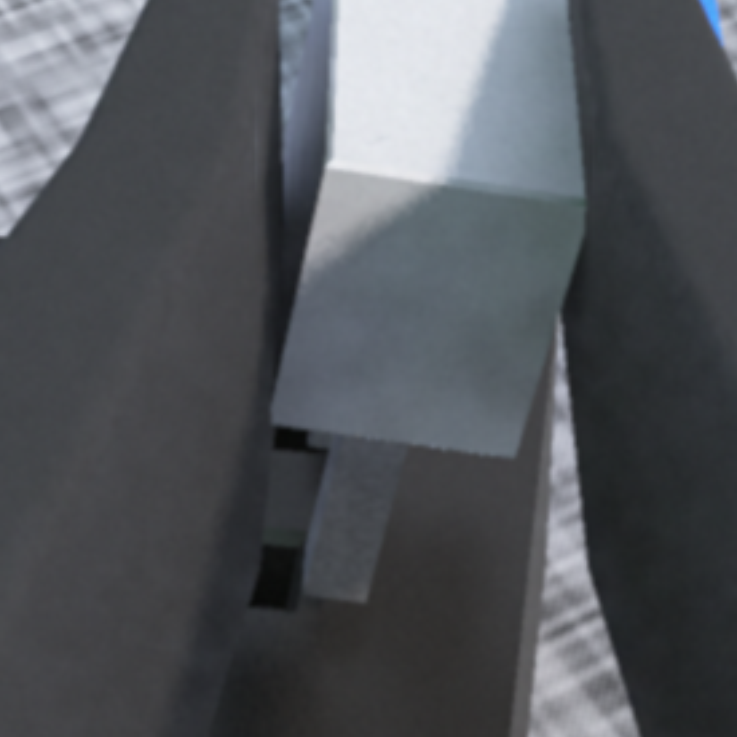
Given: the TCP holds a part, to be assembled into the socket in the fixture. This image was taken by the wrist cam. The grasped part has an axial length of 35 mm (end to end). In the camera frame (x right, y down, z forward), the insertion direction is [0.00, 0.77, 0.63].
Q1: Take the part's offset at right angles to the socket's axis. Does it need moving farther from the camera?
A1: Yes.
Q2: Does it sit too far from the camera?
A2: No.
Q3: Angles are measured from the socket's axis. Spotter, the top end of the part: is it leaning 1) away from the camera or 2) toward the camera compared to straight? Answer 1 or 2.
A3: 1
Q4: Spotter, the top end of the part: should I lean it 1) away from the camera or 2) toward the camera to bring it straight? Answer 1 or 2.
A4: 2
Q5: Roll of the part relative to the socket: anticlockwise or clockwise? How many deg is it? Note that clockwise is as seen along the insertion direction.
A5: 7.0° anticlockwise
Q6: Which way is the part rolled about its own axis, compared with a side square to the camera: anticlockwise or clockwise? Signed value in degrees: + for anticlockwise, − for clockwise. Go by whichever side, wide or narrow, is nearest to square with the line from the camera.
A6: 9.2
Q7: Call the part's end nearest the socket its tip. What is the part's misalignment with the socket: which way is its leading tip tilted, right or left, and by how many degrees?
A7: Left, 11.8 degrees
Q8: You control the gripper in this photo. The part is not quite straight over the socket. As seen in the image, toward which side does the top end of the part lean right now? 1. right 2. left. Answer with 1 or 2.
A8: 1
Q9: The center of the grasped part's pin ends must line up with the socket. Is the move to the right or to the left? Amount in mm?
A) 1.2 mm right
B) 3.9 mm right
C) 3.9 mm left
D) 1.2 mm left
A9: C
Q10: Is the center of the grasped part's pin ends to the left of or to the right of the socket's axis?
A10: Right
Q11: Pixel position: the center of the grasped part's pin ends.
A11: (337, 499)
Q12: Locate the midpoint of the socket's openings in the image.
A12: (271, 488)
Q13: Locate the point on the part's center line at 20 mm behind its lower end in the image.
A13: (401, 246)
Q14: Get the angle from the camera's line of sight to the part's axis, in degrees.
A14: 45.2
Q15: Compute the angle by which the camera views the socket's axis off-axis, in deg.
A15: 40.1
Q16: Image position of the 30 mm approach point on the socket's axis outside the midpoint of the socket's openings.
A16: (248, 121)
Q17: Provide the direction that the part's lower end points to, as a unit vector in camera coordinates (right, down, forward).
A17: [-0.20, 0.81, 0.55]
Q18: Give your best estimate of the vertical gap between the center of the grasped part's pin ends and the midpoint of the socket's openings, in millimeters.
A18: 2.2
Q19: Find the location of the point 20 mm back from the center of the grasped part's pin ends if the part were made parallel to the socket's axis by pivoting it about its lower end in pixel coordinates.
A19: (328, 261)
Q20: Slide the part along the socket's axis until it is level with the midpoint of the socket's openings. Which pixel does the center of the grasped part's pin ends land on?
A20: (338, 523)
